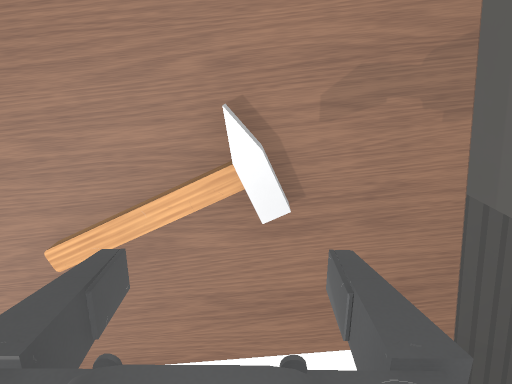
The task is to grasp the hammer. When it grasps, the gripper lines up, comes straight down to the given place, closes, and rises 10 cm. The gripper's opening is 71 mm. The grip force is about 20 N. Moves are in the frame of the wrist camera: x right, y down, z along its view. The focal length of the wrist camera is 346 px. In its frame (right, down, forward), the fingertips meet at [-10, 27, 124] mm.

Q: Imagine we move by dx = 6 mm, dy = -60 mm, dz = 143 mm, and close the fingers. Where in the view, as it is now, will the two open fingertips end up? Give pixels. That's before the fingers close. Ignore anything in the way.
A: [204, 149] and [296, 149]

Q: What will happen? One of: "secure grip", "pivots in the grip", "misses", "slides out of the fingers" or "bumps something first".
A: secure grip
